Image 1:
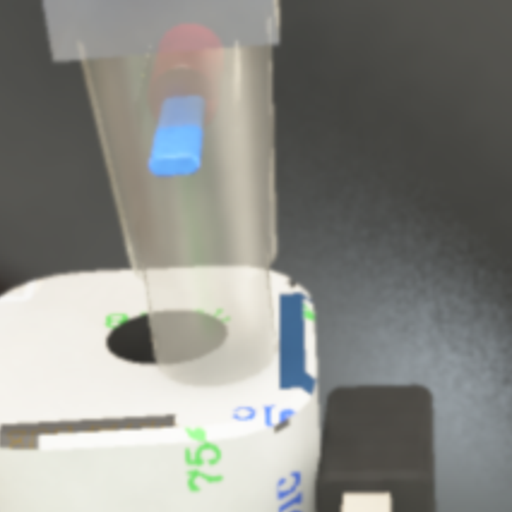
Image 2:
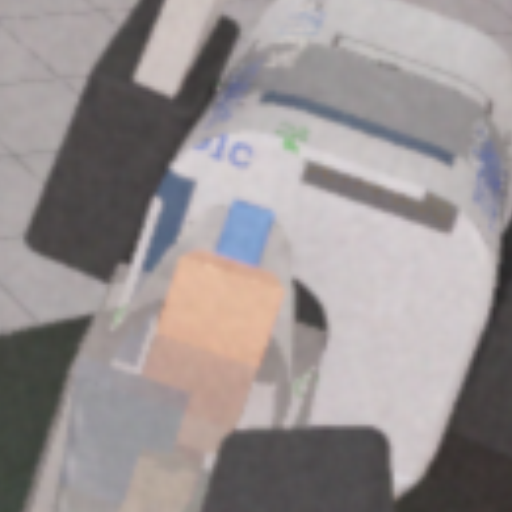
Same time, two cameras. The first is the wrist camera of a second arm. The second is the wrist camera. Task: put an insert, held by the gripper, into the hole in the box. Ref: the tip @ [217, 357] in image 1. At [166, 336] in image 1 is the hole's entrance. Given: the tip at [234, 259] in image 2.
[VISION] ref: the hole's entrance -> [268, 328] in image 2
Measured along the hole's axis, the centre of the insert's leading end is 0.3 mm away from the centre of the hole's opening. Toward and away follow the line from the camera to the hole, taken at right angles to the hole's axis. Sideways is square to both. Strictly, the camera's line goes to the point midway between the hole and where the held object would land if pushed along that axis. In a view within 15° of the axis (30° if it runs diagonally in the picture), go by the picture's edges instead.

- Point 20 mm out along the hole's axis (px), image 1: [140, 71]
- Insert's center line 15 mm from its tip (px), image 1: [191, 158]
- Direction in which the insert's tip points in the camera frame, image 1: [0.05, 0.89, 0.44]
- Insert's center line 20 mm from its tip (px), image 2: [201, 362]
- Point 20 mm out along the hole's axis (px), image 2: [224, 439]
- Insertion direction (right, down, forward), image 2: [0.04, -0.32, 0.95]
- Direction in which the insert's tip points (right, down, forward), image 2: [-0.01, -0.32, 0.95]
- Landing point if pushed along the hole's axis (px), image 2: [235, 257]
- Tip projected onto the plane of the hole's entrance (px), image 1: [218, 361]

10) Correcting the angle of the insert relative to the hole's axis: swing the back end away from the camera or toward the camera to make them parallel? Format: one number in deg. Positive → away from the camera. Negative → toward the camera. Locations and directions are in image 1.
+1

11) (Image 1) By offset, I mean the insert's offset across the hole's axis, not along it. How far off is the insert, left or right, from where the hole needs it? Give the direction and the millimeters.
3.4 mm right

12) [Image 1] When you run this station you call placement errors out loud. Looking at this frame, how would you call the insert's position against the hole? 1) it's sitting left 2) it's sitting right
2

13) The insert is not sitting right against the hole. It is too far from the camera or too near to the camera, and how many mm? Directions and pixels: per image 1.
Too near to the camera, by 4.6 mm.

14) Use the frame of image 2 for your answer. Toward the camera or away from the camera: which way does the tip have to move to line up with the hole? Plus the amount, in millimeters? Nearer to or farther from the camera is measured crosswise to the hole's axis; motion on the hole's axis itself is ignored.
4.0 mm away
